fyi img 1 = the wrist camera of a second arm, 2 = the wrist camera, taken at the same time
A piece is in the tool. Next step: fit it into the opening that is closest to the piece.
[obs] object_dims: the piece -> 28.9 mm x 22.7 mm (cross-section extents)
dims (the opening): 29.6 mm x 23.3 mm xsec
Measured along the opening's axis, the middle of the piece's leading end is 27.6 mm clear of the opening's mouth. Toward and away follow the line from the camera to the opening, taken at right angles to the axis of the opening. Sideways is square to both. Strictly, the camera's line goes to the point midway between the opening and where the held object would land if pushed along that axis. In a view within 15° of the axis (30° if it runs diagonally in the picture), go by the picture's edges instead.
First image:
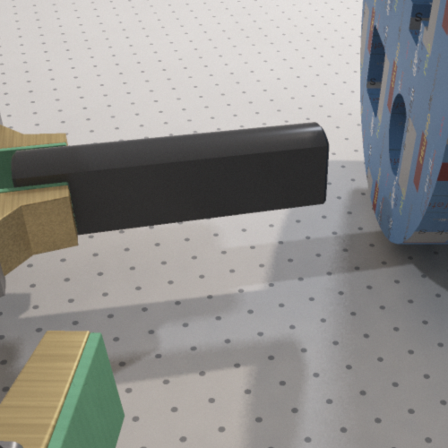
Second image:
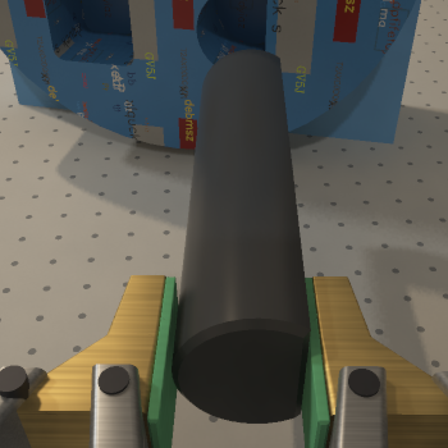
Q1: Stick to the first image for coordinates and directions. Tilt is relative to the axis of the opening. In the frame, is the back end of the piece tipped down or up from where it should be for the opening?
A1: down

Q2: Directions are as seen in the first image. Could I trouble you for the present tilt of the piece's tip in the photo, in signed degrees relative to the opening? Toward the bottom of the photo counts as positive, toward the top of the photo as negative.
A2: -7°

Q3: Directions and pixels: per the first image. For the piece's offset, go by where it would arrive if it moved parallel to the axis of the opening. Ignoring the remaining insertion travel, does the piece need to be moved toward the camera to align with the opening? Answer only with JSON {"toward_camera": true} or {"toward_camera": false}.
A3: {"toward_camera": false}

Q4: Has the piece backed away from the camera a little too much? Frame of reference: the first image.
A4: No

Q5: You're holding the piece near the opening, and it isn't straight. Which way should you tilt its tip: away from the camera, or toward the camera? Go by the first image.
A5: toward

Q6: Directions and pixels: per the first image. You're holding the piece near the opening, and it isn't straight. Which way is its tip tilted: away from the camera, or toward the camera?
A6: away

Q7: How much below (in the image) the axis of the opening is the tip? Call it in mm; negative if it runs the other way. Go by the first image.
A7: 10.4

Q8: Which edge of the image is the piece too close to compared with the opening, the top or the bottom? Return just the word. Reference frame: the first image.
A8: bottom
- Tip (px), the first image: (322, 162)
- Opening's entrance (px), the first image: (397, 135)
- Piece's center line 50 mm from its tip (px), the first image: (178, 179)
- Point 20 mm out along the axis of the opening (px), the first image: (342, 133)
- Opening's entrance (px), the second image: (240, 33)
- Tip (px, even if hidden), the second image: (250, 93)
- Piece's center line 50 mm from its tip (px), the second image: (252, 196)
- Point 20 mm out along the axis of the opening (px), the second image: (227, 58)
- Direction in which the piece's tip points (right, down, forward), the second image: [0.01, -0.63, 0.78]
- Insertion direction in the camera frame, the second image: [0.20, -0.59, 0.78]
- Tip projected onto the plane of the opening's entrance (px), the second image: (264, 56)
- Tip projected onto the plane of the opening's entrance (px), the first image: (398, 164)

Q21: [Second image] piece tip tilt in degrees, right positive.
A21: -11

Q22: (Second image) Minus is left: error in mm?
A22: 10.5 mm

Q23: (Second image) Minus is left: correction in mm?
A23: -10.5 mm
